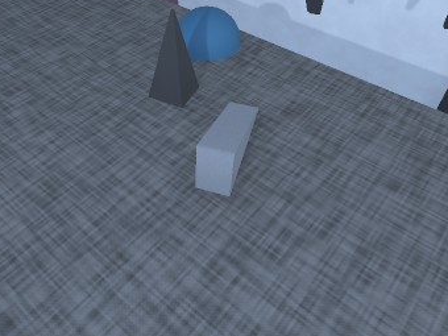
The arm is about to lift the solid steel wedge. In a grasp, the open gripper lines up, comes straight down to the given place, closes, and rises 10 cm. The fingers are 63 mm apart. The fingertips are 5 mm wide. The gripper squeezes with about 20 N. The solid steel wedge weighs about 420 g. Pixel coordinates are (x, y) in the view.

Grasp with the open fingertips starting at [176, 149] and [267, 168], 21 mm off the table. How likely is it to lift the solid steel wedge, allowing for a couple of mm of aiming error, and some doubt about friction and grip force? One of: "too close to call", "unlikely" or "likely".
likely
